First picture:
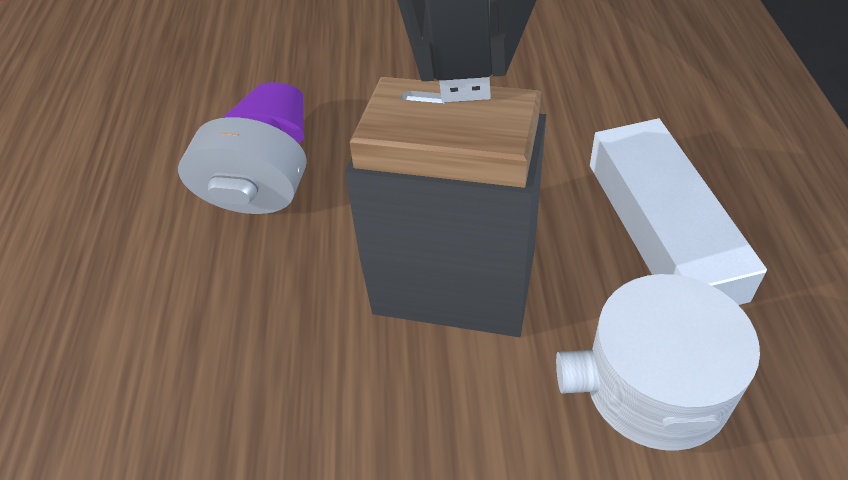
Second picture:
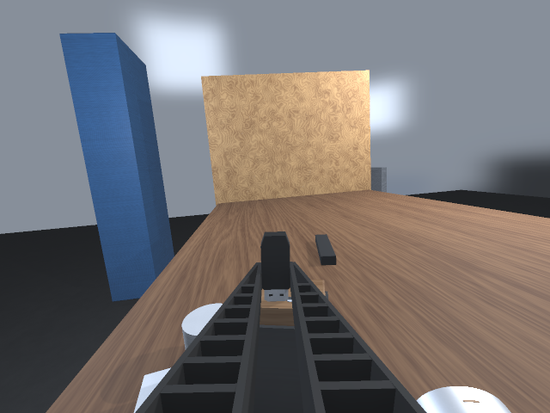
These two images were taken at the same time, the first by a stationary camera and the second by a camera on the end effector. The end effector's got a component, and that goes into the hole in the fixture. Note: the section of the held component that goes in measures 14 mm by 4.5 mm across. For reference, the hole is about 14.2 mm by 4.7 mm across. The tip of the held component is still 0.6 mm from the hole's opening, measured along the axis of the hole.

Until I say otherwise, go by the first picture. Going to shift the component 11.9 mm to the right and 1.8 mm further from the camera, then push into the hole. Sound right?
No. That move goes the wrong way. Tilt the component's rear end 4 degrees to the right, pivoting on its tip. Turn it 10 degrees clockwise, as seen from its rear end. Shift the component 11.9 mm to the left and 1.8 mm further from the camera. Then push it straight in.
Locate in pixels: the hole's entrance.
(425, 96)
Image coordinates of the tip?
(466, 96)
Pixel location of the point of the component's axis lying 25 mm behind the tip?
(459, 18)
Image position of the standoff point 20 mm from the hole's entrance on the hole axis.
(421, 35)
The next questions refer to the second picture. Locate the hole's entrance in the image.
(296, 299)
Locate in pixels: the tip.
(276, 299)
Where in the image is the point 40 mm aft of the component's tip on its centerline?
(275, 234)
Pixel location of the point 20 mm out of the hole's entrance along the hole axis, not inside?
(294, 268)
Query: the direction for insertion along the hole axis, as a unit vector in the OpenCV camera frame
[0.09, 0.97, 0.23]
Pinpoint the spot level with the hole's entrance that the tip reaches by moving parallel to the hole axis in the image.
(276, 300)
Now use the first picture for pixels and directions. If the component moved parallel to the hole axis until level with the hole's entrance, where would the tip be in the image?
(466, 98)
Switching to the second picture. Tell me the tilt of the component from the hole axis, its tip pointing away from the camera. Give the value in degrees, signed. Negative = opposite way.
0
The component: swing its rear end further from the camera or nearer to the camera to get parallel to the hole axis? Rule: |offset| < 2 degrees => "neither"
neither
